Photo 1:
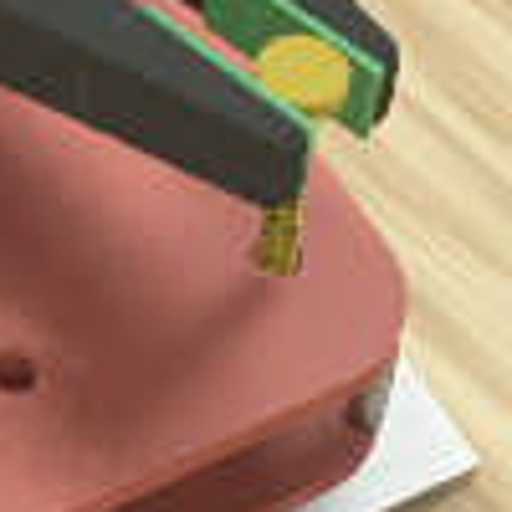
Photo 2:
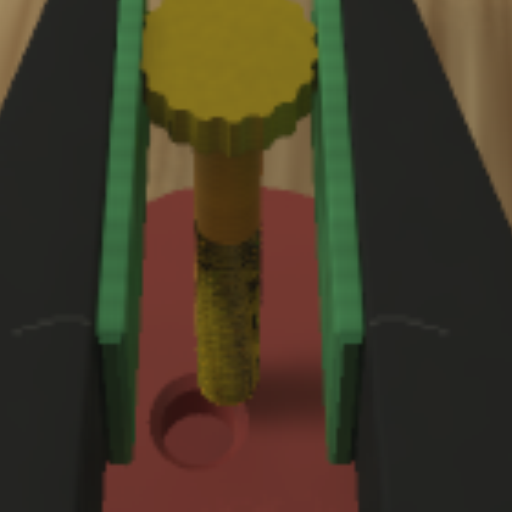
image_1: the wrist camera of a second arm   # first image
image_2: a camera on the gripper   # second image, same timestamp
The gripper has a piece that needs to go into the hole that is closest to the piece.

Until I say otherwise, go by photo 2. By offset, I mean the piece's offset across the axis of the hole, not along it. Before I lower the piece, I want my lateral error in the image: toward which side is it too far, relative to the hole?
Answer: The right.
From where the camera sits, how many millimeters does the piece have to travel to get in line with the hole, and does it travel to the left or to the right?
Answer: 1.9 mm, to the left
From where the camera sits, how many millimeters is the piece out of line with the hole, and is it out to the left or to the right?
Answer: 1.9 mm, to the right
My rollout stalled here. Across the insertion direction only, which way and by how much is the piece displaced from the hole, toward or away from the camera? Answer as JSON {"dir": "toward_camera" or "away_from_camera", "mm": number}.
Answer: {"dir": "away_from_camera", "mm": 1.5}
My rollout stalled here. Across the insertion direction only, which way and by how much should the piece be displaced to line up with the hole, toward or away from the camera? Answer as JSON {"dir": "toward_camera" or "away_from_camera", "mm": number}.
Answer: {"dir": "toward_camera", "mm": 1.5}
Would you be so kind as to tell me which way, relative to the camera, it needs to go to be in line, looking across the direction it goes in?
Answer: Toward the camera
